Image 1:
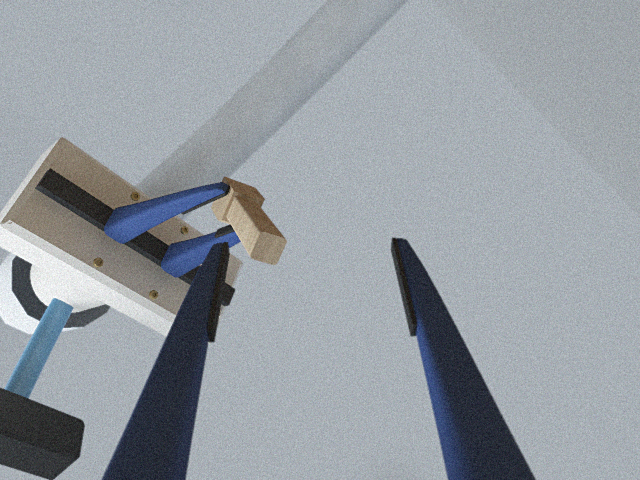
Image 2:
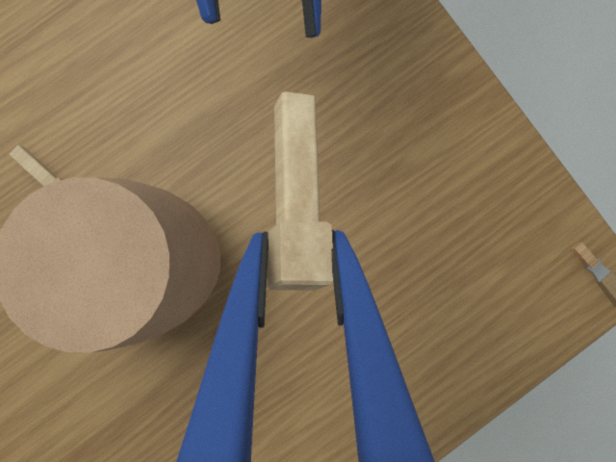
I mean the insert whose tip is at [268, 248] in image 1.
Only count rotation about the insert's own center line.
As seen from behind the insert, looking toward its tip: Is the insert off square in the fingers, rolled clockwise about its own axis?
yes

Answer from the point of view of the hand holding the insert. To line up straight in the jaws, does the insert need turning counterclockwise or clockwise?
counterclockwise

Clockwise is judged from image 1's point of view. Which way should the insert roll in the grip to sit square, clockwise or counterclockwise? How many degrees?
18° clockwise

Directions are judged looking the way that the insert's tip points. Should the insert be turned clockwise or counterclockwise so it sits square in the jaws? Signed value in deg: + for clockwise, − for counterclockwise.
-18
